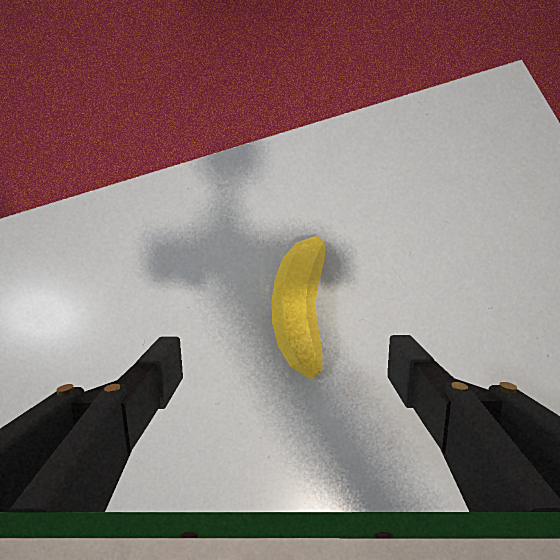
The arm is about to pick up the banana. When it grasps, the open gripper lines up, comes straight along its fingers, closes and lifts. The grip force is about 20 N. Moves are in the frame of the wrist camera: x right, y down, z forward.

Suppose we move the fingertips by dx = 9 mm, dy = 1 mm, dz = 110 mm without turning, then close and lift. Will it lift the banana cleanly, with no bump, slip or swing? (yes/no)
yes

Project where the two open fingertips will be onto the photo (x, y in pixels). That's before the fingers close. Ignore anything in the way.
(234, 326) and (354, 325)

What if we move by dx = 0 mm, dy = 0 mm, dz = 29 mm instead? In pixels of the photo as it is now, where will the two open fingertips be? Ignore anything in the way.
(197, 344) and (370, 343)

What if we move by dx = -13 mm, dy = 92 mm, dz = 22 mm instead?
(169, 522) and (349, 522)
